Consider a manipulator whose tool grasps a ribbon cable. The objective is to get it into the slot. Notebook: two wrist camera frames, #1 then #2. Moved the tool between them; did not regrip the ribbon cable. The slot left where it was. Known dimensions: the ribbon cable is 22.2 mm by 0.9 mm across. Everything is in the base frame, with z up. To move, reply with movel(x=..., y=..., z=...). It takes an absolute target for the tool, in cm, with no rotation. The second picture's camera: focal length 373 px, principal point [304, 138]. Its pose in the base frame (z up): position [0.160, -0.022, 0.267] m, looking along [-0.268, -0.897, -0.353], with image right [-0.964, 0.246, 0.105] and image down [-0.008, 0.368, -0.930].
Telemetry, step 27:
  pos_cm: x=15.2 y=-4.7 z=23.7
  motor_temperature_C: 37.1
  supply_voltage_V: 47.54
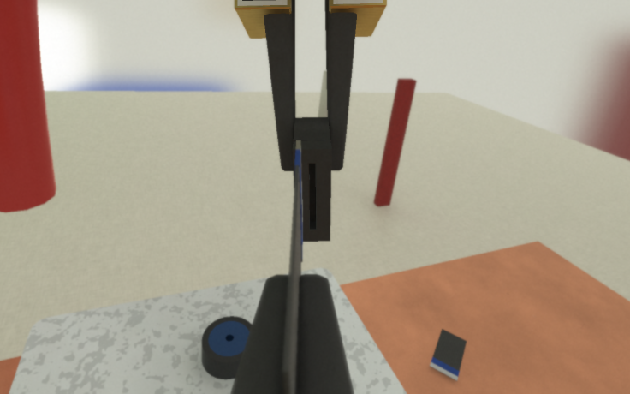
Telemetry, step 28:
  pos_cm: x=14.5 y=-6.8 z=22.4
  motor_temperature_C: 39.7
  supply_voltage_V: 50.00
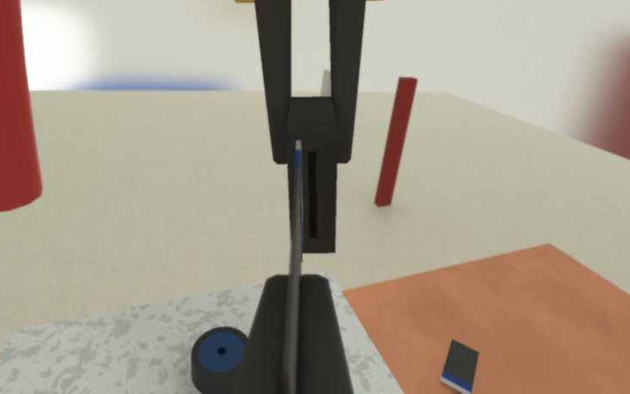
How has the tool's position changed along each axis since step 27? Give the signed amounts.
x=-0.7 y=-2.1 z=-1.3

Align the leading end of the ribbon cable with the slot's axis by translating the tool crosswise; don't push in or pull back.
movel(x=14.2, y=-6.8, z=22.0)

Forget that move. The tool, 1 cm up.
movel(x=14.5, y=-6.8, z=23.4)
